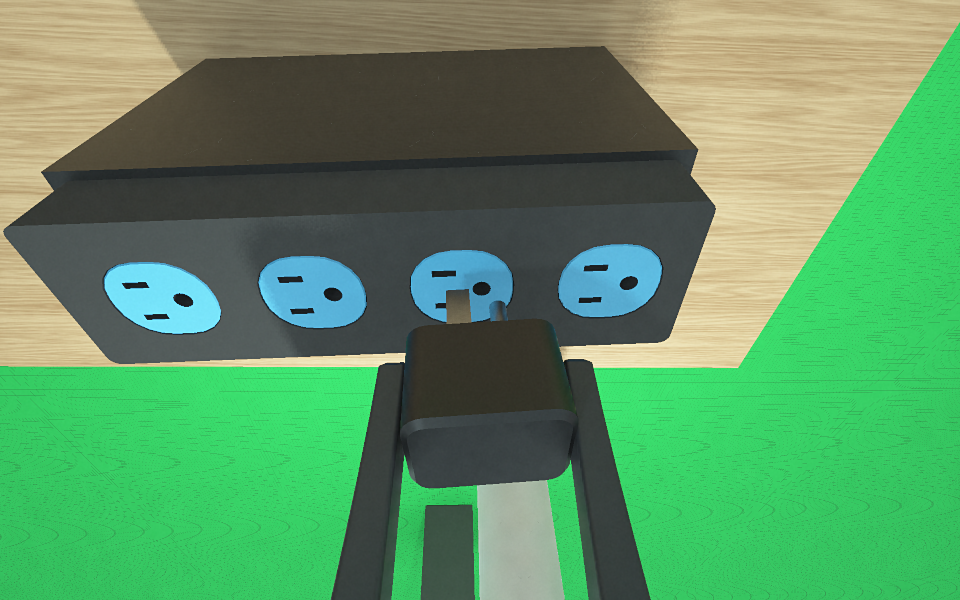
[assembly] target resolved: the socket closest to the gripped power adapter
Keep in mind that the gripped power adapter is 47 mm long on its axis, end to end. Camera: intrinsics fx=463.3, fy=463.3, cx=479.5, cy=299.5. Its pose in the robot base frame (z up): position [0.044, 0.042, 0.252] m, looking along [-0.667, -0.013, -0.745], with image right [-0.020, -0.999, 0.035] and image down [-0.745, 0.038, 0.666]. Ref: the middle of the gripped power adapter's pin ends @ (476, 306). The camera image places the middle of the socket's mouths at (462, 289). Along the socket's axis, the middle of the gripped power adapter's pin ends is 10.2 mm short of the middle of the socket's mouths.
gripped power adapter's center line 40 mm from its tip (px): (488, 429)
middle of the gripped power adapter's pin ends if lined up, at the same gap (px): (462, 312)
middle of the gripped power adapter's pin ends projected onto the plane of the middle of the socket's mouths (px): (475, 283)
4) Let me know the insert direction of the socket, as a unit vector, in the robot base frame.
[0.00, 0.00, -1.00]
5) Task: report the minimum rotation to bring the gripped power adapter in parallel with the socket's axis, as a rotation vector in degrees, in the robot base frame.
[-2, 0, 0]
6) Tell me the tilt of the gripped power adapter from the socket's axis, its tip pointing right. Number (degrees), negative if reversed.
-2
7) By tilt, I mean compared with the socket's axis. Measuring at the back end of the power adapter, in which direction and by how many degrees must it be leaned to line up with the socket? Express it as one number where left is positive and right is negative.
+2°
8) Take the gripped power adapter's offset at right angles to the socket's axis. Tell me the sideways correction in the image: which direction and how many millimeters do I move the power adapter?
Left, 4 mm
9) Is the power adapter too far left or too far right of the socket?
right
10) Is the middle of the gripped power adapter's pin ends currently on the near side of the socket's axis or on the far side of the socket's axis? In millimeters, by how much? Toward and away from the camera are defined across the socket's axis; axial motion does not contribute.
near side, 2 mm
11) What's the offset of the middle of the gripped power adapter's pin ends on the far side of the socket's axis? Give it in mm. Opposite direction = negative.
-2
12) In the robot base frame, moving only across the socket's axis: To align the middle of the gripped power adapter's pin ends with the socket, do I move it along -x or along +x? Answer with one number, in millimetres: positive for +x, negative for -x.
-2
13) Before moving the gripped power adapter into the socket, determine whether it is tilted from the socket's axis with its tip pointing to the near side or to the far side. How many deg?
0 deg
